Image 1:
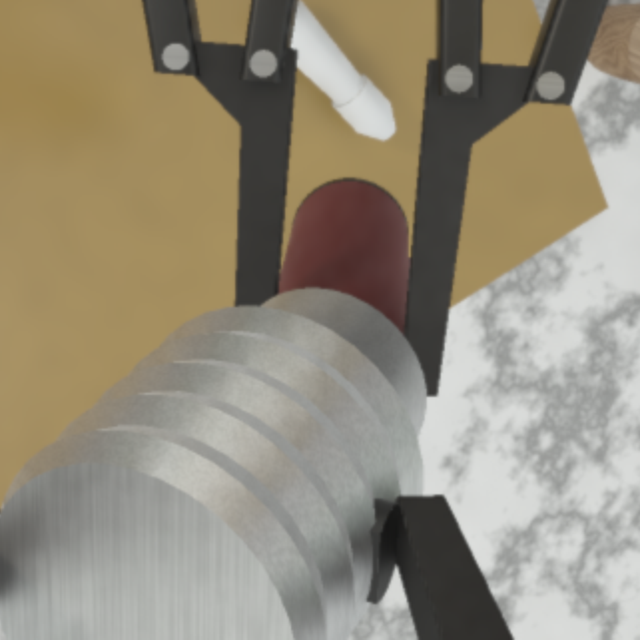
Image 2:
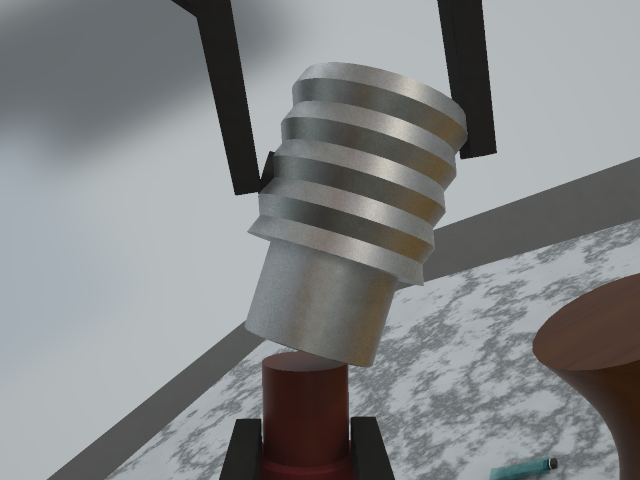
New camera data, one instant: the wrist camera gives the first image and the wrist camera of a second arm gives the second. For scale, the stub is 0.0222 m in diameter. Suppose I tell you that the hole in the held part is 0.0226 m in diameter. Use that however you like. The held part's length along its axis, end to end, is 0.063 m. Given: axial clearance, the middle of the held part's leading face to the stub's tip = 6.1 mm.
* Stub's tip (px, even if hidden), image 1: (329, 431)
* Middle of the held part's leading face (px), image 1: (328, 382)
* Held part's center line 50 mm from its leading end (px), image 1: (184, 559)
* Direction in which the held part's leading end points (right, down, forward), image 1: [0.42, -0.30, 0.86]
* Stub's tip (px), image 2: (305, 360)
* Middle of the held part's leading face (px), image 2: (308, 346)
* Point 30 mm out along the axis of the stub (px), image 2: (303, 243)
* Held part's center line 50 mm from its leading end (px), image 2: (368, 148)
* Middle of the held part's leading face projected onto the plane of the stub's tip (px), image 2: (308, 371)
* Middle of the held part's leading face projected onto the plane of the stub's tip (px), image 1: (330, 367)
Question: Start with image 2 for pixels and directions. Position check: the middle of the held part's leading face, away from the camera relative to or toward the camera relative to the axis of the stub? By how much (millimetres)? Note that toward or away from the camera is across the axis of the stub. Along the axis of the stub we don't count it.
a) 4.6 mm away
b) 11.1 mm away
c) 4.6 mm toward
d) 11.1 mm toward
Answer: d
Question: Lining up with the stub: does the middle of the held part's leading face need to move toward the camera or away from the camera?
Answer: Away
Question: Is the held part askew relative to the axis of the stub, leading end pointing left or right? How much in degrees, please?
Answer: Left, 17.9°
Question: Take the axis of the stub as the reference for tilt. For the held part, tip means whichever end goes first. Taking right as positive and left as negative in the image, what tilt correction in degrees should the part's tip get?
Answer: 17.9°
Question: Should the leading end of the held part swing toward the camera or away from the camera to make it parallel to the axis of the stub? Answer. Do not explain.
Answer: Away
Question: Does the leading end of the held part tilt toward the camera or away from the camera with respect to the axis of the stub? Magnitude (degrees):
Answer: Toward, 6.5°
